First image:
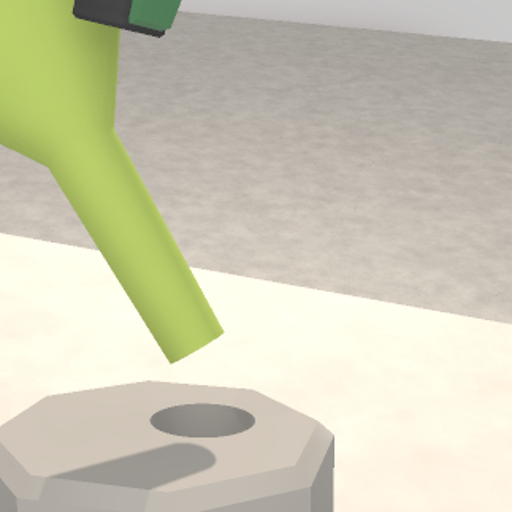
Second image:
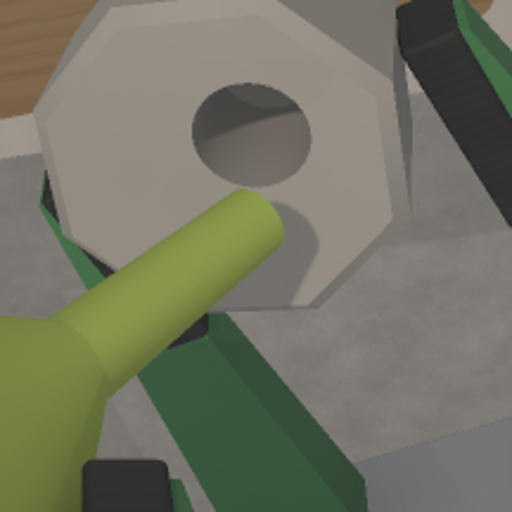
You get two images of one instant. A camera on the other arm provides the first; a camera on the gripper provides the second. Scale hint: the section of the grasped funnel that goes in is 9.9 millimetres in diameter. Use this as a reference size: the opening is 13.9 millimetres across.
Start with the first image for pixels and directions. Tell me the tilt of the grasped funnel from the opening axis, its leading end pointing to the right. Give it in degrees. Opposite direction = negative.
30
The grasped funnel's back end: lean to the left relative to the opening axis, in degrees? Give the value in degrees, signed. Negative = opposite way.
30
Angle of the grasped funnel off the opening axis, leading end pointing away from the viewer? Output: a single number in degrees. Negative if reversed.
-10
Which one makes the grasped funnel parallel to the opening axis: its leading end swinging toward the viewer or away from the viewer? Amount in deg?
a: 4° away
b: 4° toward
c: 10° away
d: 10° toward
c
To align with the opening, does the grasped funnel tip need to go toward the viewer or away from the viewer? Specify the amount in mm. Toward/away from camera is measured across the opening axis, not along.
Away, 5 mm
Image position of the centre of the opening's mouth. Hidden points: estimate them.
x=202, y=419
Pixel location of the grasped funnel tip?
x=197, y=348
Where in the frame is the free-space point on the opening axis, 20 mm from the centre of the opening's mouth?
x=201, y=270
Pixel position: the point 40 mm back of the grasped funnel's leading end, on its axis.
x=40, y=78
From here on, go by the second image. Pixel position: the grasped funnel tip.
x=254, y=220
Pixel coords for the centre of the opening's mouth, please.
x=250, y=136
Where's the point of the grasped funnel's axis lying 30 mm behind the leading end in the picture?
x=68, y=365
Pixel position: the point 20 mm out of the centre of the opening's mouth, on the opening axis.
x=229, y=227
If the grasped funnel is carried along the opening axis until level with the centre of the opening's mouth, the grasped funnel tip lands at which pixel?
x=264, y=171
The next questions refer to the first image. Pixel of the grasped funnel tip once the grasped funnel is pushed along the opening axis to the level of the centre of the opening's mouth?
x=198, y=432
